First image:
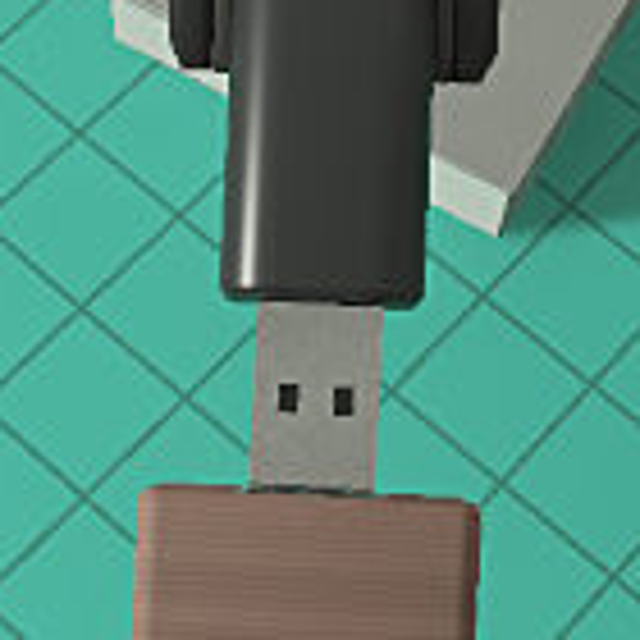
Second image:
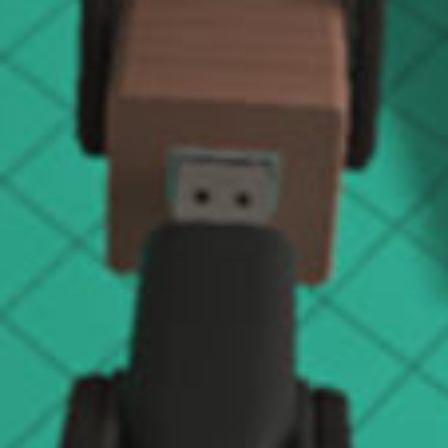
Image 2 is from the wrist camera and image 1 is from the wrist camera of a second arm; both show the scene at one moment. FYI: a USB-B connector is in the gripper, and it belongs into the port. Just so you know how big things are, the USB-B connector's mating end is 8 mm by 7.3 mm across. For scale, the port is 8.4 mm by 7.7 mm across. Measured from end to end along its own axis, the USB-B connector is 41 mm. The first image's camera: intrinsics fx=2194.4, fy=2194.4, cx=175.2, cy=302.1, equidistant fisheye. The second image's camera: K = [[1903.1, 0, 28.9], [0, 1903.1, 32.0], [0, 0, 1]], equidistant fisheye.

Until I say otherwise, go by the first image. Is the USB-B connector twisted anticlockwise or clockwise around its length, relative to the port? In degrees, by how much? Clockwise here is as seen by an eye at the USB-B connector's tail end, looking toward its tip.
0°
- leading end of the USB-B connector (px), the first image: (311, 488)
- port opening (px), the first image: (311, 493)
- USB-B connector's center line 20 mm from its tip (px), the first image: (326, 181)
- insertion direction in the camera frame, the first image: [-0.05, 1.00, -0.06]
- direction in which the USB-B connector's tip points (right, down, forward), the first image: [-0.05, 1.00, -0.06]
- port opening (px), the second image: (222, 193)
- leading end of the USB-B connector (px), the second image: (222, 195)
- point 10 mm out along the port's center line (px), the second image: (218, 260)
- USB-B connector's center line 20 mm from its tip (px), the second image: (213, 335)
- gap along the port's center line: 0 mm
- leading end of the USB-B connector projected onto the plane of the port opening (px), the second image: (222, 193)
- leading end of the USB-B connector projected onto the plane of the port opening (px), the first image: (311, 493)
